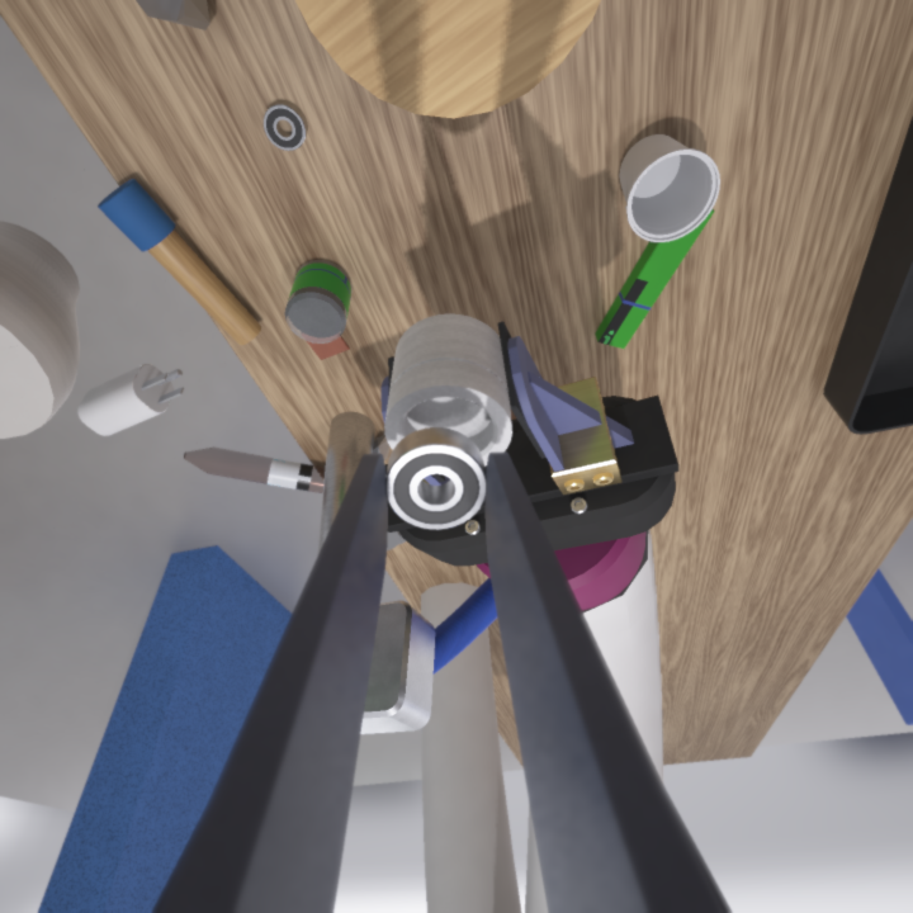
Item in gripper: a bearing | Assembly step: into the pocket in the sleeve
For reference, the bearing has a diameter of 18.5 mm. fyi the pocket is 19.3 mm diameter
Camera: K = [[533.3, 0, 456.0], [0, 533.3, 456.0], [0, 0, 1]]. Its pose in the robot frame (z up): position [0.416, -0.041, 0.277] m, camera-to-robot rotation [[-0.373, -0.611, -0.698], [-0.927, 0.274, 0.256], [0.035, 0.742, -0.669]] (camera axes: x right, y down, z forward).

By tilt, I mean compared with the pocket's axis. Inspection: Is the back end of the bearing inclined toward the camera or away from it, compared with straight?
The back end is inclined 19° toward the camera.

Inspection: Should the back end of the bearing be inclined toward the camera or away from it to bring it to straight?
The back end should be inclined 19° away from the camera.

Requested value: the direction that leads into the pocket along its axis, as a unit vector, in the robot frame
[0.00, -0.06, -1.00]

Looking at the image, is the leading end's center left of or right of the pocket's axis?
left

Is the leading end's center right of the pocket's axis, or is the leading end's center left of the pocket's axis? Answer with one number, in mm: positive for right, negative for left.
-2

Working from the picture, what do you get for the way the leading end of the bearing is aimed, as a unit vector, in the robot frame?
[-0.28, 0.12, -0.95]

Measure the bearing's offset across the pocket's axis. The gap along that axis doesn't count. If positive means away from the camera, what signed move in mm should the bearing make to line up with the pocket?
+2 mm

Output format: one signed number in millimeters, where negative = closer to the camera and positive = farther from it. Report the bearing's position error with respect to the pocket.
-2

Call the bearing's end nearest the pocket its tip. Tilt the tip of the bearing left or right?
Right

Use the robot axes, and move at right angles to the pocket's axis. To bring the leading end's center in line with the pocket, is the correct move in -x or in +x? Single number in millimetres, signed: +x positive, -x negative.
-3
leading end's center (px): x=436, y=470
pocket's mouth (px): x=448, y=433
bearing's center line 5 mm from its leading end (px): x=436, y=484
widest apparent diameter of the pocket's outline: 92 px
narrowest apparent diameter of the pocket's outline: 63 px
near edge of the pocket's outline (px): x=450, y=399
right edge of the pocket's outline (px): x=493, y=435
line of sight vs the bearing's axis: 31 deg
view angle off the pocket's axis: 47 deg
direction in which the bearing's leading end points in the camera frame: [-0.04, -0.50, 0.87]
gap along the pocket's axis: 12 mm
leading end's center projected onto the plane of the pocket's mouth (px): x=438, y=424
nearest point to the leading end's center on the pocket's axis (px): x=446, y=478
